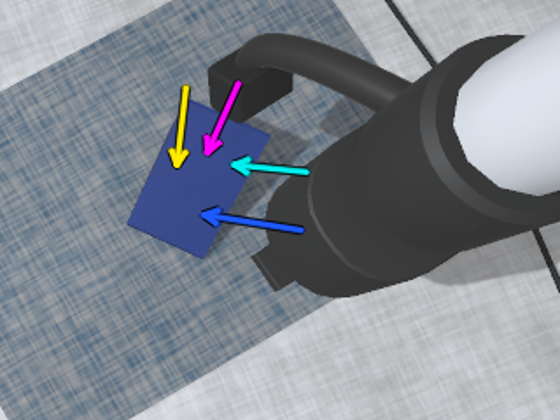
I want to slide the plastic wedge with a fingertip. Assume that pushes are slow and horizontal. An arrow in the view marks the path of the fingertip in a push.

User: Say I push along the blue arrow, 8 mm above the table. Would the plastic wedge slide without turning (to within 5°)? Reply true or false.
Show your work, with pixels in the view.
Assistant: The push goes from [301, 230] to [203, 214].
In the view, it goes mostly left.
The center of mass is at [199, 170]. Projected to the push's height, it's at [196, 173].
The push's line passes below the center of mass.
Pushing left, below the center of mass, turns it clockwise.
Answer: false
